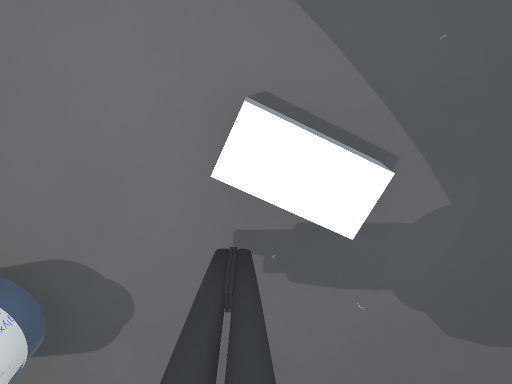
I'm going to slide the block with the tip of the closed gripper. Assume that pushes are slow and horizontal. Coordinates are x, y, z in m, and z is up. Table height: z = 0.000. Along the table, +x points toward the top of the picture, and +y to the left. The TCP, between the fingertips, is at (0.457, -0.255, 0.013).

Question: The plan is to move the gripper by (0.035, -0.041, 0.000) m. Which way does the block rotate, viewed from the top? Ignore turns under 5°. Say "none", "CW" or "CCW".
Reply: CCW

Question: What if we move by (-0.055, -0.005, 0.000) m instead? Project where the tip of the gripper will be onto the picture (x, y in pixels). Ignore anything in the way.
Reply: (247, 358)

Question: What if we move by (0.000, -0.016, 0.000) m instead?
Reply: (272, 256)
